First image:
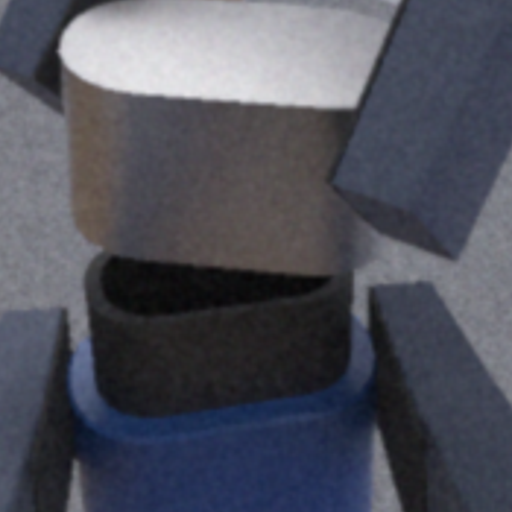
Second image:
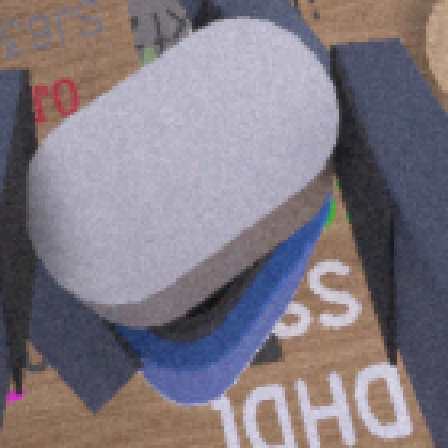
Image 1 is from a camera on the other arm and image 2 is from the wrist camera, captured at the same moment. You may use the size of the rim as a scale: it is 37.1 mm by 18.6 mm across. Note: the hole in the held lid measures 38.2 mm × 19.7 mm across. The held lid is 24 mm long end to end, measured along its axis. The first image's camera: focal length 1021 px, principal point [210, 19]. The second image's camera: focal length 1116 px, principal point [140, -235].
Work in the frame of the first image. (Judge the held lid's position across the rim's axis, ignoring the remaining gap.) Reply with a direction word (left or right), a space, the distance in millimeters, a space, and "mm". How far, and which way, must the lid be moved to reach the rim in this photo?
left 2 mm

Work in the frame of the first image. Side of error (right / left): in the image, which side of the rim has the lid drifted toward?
Right

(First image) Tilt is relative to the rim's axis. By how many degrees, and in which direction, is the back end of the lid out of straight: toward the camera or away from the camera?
3°, toward the camera

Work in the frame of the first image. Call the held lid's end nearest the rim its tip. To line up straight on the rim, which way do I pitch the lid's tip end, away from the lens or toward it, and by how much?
Toward the lens, 3°

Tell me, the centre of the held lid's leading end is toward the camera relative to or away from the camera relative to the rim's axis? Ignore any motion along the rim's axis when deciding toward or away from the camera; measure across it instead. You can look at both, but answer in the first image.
toward

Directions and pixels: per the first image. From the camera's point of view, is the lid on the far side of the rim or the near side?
The near side

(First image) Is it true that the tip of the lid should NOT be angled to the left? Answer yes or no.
yes

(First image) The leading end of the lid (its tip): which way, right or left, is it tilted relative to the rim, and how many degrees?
Left, 3°

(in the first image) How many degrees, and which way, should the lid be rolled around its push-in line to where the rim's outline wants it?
16° counterclockwise.

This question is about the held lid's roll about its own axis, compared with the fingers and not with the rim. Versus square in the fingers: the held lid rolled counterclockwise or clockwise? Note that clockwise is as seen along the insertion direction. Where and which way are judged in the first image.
counterclockwise
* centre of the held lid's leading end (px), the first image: [232, 207]
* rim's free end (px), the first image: [219, 267]
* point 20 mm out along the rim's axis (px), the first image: [214, 142]
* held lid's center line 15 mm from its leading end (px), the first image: [236, 110]
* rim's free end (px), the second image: [216, 210]
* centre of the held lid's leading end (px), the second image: [197, 194]
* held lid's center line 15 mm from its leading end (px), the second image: [187, 169]
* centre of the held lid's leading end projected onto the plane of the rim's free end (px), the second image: [198, 210]
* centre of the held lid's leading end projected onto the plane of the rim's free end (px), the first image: [234, 275]
